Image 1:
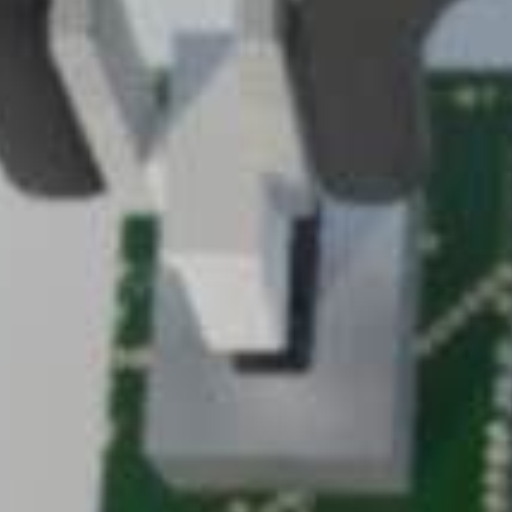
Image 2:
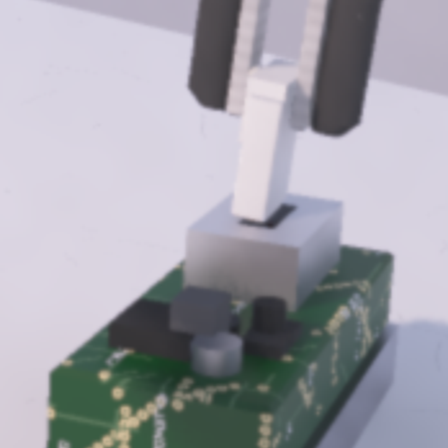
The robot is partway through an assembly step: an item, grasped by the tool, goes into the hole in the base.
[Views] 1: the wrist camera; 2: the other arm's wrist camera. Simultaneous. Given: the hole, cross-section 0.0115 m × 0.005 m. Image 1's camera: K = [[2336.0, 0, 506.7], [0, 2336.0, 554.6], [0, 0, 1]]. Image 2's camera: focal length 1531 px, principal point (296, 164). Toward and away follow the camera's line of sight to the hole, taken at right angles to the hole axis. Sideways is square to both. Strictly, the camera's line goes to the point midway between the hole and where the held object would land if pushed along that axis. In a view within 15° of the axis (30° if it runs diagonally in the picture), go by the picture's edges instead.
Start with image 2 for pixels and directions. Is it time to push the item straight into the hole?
Not yet. Tilt the item's upper end 5° to the left, pivoting on its bottom. Shift the item 1.3 mm to the right and 1.6 mm toward the viewer. Then guide it straight in.
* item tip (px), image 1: (250, 263)
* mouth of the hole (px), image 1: (277, 284)
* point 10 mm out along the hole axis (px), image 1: (245, 222)
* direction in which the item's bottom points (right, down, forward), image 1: [-0.01, 0.22, 0.98]
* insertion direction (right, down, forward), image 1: [0.08, 0.23, 0.97]
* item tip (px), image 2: (259, 207)
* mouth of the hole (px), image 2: (268, 214)
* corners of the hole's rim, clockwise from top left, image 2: (236, 224), (263, 200), (299, 205), (273, 230)
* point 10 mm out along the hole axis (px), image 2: (273, 140)
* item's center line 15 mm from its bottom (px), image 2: (276, 98)
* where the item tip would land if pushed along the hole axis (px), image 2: (258, 210)
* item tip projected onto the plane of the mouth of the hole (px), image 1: (251, 265)
